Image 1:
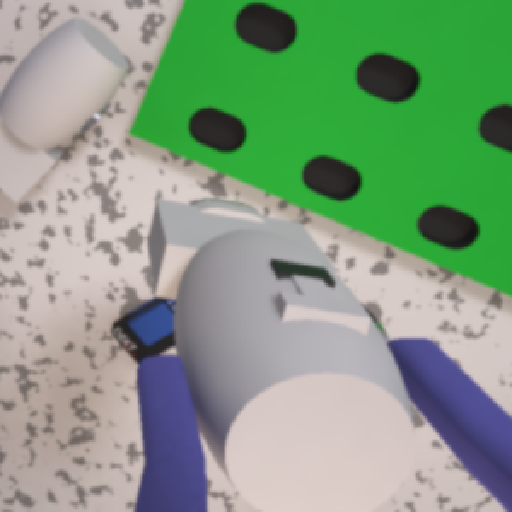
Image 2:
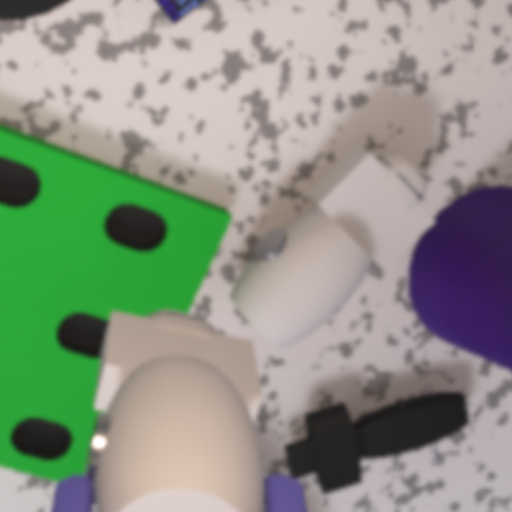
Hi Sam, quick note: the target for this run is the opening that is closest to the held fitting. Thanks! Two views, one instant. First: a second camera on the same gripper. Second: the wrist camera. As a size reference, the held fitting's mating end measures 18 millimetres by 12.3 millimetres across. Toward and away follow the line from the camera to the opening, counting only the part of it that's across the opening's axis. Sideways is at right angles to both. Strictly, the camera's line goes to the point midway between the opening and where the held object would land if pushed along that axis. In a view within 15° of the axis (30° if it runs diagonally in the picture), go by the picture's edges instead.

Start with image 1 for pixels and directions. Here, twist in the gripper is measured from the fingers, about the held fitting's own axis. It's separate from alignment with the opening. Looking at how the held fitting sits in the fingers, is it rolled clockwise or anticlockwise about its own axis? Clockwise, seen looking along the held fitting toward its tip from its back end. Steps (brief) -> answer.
Across its tip, its midline runs from [187, 215] to [250, 226]
Square in the fingers, that would run from [186, 223] to [250, 219]
So it's rolled about 14° clockwise
Answer: Clockwise
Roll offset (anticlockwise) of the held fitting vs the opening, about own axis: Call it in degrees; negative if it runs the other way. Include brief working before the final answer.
Across its tip, its midline runs from [187, 215] to [250, 226]
Matched to the opening, that would run from [189, 210] to [248, 231]
So it's rolled about 11° anticlockwise
Answer: 11
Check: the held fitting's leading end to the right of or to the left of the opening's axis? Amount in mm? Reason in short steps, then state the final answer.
Tip at [218, 221], opening at [217, 130]
Gap along the axis ≈ 62.0 mm
Pushed straight in, it lands at [219, 129]
Its miss has a component of 2.2 px to the right
Scale that way ≈ 3.28 px/mm
Offset = 2.2 / 3.28 = 0.7 mm
Answer: 0.7 mm right
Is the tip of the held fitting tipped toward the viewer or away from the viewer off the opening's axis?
Away
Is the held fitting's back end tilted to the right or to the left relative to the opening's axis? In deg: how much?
11 degrees right
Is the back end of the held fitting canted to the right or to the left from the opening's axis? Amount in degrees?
11 degrees right
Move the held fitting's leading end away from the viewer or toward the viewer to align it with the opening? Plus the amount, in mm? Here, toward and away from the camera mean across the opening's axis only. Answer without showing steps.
0.4 mm away
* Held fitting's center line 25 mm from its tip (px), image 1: [245, 281]
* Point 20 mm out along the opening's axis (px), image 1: [217, 152]
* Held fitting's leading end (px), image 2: [176, 331]
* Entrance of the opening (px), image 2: [135, 227]
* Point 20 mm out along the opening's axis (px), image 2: [147, 255]
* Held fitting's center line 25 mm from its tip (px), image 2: [177, 399]
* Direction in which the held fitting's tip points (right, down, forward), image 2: [-0.01, -0.29, 0.96]
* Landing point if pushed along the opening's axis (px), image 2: [133, 229]
